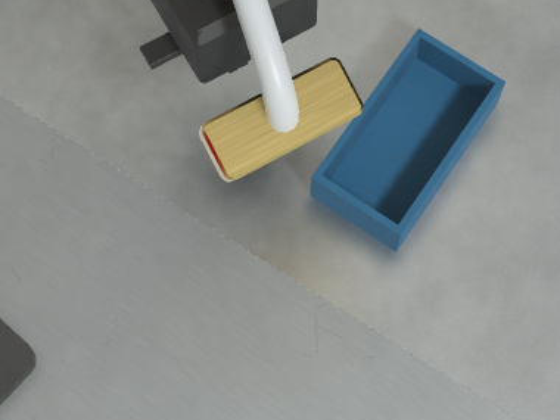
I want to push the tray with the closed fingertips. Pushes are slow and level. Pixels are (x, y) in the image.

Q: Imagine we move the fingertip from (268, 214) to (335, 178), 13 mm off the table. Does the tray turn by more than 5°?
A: No
